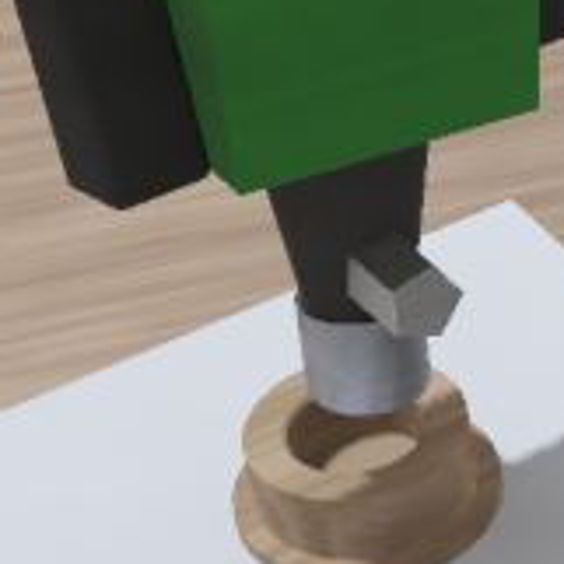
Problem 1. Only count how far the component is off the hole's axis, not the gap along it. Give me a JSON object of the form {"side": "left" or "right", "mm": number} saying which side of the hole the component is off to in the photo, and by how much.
{"side": "right", "mm": 1.8}

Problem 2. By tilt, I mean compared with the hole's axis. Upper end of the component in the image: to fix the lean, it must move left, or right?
left

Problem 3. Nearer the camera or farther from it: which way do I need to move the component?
Farther from it.

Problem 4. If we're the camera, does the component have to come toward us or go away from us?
away from us

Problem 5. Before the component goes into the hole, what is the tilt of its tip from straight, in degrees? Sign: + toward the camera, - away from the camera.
+7°
